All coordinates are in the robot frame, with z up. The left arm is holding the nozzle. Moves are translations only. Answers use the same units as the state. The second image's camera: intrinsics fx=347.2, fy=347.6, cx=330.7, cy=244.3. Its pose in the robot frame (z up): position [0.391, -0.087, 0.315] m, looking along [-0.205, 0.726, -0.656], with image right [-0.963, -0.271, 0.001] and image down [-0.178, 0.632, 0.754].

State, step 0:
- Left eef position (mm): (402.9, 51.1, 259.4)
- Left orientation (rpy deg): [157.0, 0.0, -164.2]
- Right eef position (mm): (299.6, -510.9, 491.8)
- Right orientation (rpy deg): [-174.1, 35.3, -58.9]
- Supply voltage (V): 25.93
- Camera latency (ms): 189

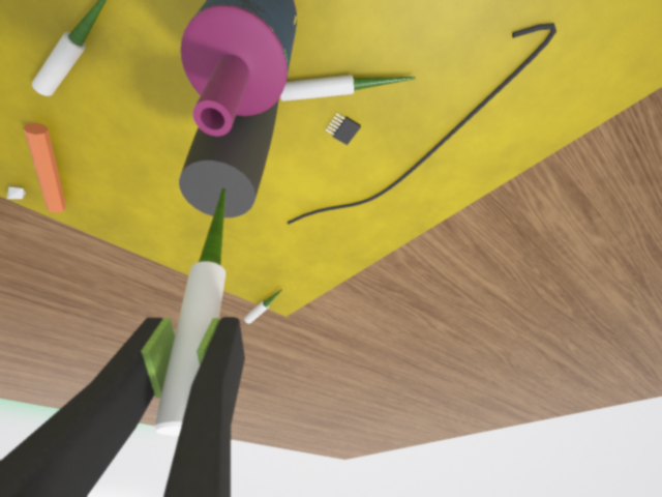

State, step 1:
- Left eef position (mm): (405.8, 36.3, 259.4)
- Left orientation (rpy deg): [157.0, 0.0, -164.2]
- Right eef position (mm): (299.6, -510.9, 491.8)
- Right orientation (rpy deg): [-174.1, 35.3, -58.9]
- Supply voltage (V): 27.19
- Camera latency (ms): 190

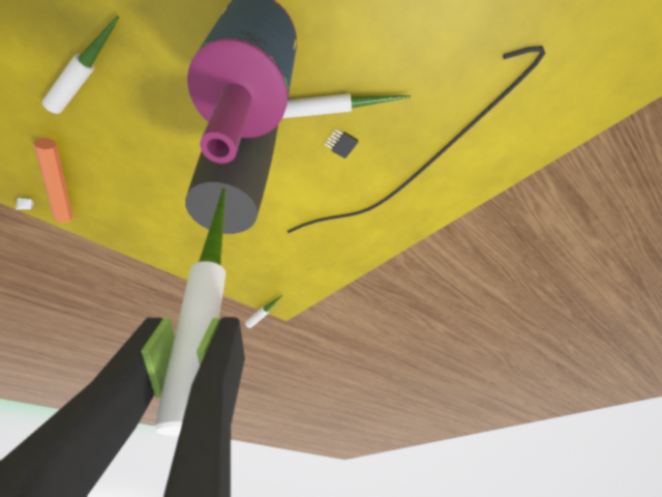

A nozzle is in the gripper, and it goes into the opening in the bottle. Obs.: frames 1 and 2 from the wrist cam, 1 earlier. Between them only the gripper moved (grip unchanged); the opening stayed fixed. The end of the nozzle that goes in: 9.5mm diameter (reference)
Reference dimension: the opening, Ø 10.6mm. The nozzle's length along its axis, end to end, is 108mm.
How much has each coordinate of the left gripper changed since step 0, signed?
(2.9, -14.8, 0.0)
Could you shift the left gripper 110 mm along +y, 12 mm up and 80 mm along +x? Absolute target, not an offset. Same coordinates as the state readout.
(485.8, 146.3, 271.4)
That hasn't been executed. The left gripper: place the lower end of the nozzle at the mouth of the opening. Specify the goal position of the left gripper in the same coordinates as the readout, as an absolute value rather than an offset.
(411.0, 19.2, 250.5)
